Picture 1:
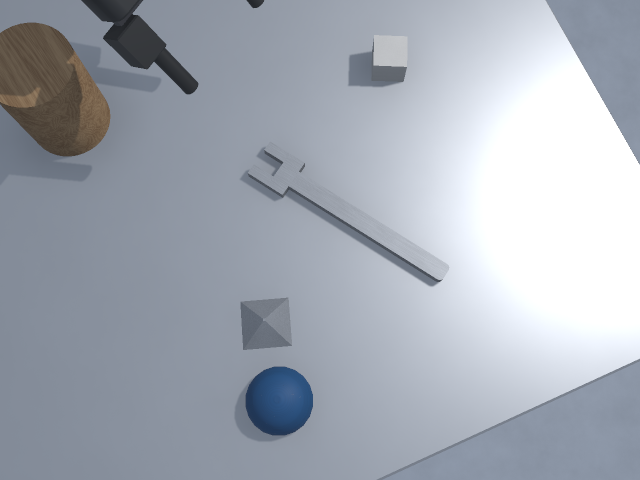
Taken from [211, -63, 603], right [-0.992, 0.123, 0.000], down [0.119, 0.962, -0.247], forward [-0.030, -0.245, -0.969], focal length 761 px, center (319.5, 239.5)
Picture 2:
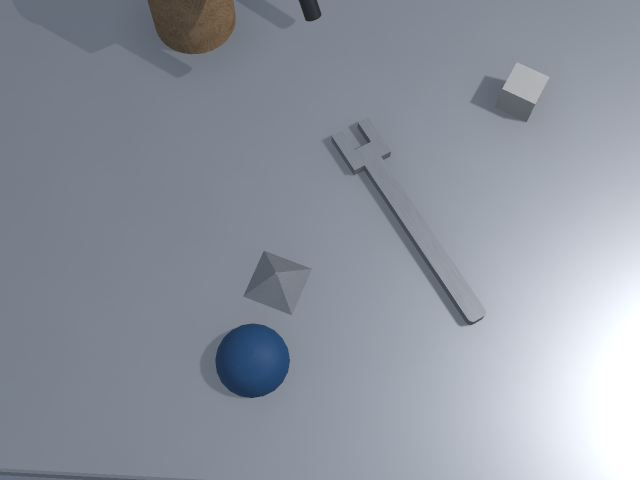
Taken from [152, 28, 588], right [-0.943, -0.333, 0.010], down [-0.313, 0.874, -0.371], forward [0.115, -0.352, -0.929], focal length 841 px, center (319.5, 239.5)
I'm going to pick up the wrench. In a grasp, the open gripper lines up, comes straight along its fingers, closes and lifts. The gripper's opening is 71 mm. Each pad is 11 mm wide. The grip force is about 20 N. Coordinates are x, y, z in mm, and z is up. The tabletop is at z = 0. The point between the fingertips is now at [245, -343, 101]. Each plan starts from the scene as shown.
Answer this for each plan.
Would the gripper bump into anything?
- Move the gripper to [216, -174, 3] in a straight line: Yes
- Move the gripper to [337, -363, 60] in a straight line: Yes
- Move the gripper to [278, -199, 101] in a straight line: No
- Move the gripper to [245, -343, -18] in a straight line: Yes
